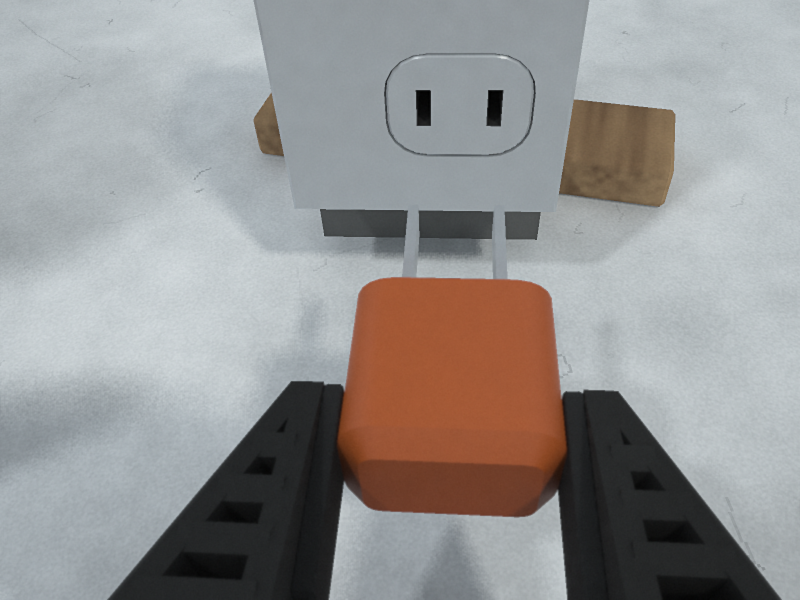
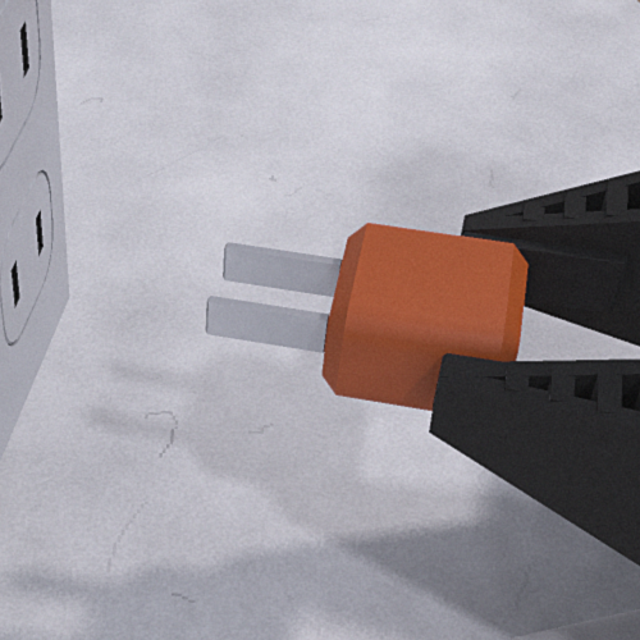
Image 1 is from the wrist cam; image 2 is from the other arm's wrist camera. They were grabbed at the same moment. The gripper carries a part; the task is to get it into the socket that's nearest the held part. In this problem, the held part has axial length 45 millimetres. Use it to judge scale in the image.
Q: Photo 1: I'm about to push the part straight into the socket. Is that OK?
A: Yes. It's lined up and straight, so push it straight in.
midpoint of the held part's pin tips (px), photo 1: [455, 219]
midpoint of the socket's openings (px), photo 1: [458, 108]
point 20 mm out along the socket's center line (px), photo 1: [457, 179]
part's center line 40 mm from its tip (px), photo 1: [450, 452]
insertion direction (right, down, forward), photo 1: [0.07, -0.75, 0.66]
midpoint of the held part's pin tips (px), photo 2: [215, 287]
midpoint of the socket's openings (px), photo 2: [27, 258]
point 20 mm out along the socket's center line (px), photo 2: [154, 277]
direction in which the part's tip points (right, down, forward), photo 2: [-0.97, -0.17, 0.16]
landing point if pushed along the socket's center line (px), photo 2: [27, 258]
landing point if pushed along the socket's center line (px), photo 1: [458, 108]
